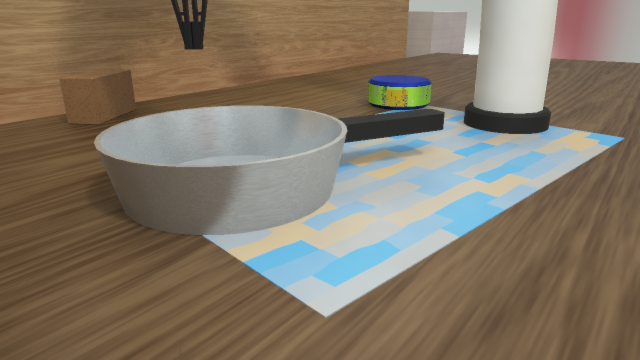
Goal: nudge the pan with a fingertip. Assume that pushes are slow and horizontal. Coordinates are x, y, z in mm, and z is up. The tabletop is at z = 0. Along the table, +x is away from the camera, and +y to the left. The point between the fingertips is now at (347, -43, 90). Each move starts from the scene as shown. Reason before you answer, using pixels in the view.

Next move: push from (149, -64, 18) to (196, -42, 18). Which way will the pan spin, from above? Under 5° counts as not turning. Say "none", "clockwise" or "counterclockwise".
Center of mass: (238, 168)
Path: (149, 220) to (140, 188)
Looking along the push, its line passes 68 mm left of the center of mass.
Pushing on the left turns it clockwise.
Answer: clockwise

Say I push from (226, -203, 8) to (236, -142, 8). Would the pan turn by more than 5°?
Center of mass: (238, 168)
Path: (390, 184) to (303, 180)
Looking along the push, its line passes 2 mm right of the center of mass.
That leaves almost no lever to turn it.
Answer: No.
